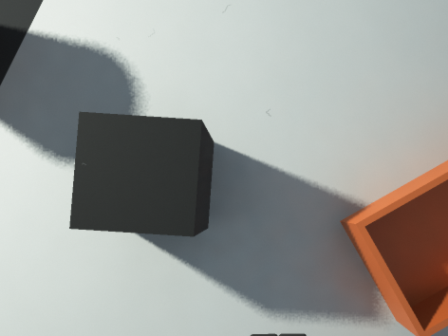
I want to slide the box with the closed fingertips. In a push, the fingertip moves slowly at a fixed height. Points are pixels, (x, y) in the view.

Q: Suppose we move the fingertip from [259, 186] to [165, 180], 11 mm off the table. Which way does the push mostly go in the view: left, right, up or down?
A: left

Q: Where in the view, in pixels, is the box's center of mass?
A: [153, 178]

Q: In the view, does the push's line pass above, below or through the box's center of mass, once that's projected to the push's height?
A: Through it

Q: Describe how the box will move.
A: It slides along with almost no turn.
